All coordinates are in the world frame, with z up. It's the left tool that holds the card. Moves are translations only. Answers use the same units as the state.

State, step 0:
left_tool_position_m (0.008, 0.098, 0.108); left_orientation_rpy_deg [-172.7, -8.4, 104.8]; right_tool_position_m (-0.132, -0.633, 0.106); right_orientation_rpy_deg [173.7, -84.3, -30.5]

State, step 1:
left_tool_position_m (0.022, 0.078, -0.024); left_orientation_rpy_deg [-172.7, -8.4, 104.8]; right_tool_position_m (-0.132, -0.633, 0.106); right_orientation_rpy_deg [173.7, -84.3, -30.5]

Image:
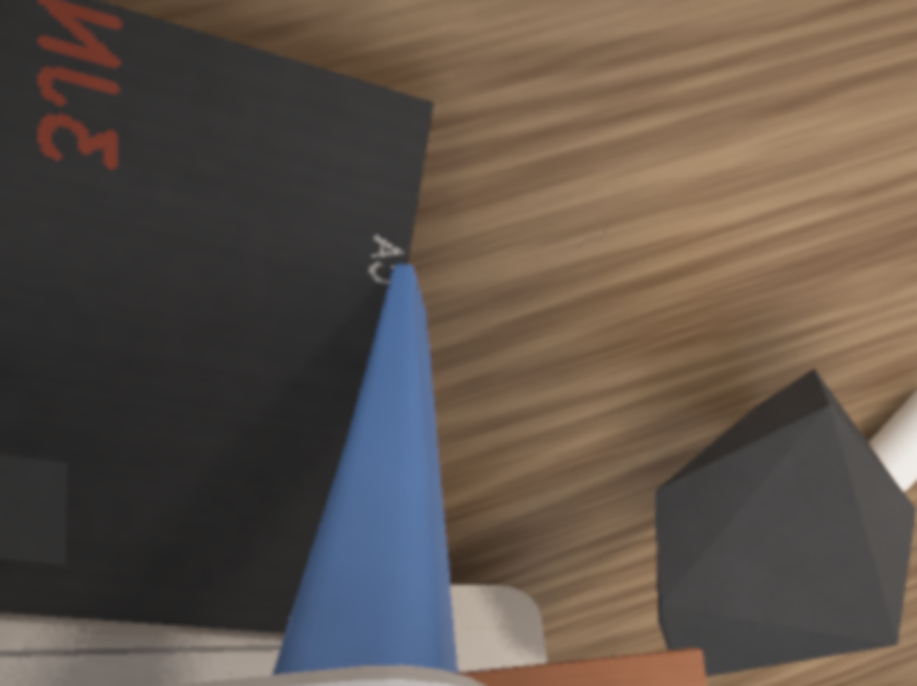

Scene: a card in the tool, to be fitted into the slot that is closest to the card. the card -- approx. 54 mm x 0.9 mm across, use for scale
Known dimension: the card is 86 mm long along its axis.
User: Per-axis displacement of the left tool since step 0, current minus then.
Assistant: (0.014, -0.020, -0.132)
